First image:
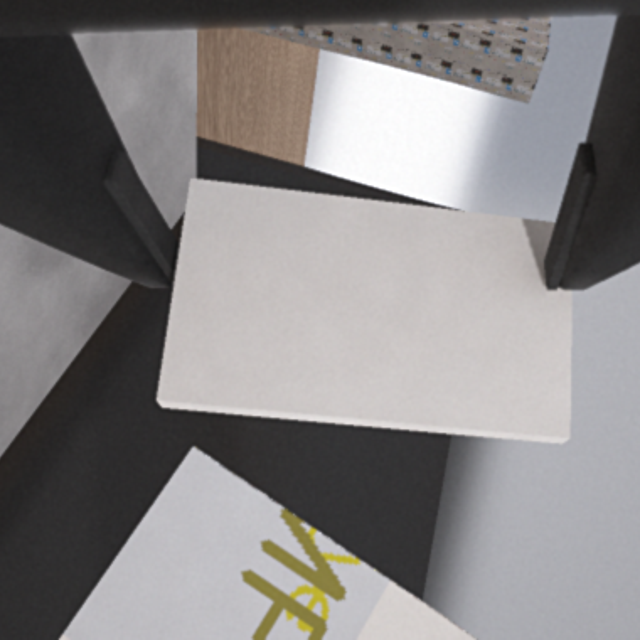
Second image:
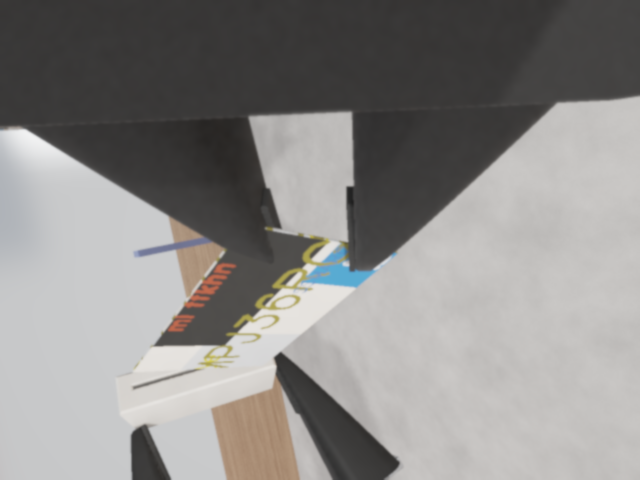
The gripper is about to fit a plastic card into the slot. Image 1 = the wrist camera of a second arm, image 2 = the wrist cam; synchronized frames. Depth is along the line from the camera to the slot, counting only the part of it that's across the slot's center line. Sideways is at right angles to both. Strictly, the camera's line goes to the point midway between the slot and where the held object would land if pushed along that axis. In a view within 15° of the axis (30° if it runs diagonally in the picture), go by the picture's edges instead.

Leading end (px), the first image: x=338, y=544
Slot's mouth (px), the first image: x=357, y=425
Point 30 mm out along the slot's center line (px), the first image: x=341, y=618
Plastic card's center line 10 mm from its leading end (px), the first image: x=301, y=604
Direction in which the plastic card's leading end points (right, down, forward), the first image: [0.54, -0.80, 0.27]
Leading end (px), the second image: x=204, y=367
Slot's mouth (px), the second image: x=199, y=367
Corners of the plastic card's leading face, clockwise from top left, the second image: x=136, y=369, x=259, y=364, x=260, y=366, x=136, y=372
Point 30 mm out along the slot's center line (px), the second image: x=191, y=343
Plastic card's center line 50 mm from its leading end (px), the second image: x=266, y=305
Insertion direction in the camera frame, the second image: [-0.14, 0.55, 0.83]
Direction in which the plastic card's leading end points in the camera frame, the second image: [-0.56, 0.57, 0.59]
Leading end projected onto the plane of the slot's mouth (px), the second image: x=207, y=380
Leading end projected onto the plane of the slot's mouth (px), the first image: x=348, y=424
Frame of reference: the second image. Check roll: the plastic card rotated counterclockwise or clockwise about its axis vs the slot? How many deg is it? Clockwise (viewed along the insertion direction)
Clockwise, 4°
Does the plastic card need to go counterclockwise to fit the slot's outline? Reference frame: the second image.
Yes
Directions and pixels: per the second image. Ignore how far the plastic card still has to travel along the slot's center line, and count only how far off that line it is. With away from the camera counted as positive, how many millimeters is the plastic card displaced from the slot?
-7 mm
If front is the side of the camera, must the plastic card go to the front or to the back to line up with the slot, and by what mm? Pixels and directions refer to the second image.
To the back, 7 mm.
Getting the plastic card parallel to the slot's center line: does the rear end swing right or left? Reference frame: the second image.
Left
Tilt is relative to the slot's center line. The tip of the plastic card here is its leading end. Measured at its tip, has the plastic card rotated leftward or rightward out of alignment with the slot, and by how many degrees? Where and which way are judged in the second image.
Leftward, 28°
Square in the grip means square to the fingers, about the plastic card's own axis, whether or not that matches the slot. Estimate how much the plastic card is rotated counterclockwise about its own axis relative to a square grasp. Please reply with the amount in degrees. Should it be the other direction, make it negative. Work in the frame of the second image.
+24
